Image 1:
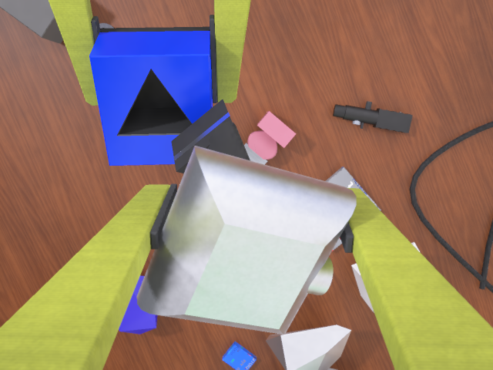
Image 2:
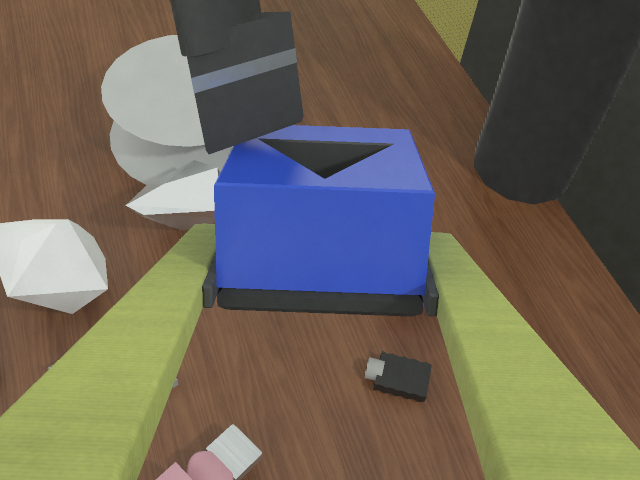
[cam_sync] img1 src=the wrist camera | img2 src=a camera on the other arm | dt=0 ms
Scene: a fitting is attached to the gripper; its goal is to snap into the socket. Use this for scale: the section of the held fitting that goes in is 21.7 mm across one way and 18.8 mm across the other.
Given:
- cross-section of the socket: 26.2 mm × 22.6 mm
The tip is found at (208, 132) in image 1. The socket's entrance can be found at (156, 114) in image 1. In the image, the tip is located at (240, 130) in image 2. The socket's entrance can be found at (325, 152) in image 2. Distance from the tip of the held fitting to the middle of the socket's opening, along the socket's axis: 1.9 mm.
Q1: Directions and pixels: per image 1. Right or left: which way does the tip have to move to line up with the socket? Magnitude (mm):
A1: left, 17.4 mm

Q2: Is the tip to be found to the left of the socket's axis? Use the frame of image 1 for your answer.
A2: no

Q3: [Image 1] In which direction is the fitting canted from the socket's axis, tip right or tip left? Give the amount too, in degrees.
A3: left, 7.1 degrees

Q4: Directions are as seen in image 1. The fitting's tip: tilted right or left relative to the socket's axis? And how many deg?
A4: left, 7.1 degrees

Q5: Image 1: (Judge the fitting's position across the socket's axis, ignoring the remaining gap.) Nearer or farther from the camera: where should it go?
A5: nearer

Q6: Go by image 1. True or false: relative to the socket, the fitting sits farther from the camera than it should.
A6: True

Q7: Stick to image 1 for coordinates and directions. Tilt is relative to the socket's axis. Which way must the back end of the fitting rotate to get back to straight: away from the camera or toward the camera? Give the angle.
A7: Away from the camera, 7.0°

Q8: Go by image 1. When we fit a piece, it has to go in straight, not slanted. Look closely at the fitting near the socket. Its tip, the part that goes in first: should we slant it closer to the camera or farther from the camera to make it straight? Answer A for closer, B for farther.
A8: A
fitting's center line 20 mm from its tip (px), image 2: (222, 26)
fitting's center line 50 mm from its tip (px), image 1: (235, 218)
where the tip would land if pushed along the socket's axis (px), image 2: (240, 140)

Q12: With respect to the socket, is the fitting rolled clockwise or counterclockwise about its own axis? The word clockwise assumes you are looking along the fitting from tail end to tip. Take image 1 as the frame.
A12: clockwise

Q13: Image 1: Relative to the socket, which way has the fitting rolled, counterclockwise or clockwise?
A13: clockwise
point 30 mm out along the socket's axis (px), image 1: (146, 168)
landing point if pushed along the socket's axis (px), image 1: (208, 129)

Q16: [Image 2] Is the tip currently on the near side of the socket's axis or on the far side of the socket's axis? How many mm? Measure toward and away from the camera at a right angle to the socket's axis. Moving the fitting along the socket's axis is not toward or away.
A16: far side, 7.1 mm

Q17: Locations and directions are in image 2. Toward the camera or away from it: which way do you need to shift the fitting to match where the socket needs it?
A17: Toward
